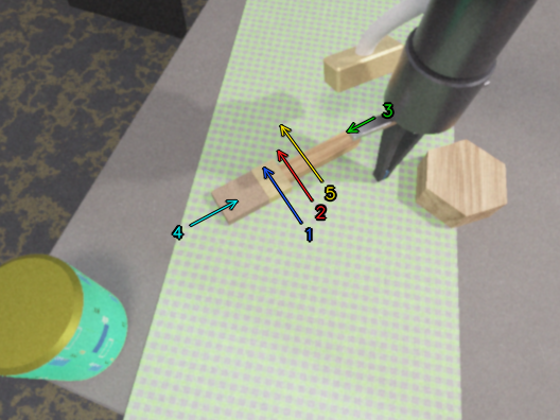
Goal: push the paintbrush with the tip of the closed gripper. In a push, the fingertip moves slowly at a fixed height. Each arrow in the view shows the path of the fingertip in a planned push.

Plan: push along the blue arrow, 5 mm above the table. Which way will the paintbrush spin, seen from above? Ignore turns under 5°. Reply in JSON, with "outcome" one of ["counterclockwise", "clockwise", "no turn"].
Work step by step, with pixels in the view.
The push goes from [301, 222] to [264, 168].
In the view, it goes mostly up.
The center of mass is at [282, 175].
The push's line passes left of the center of mass.
Pushing up, left of the center of mass, turns it clockwise.
Answer: {"outcome": "clockwise"}
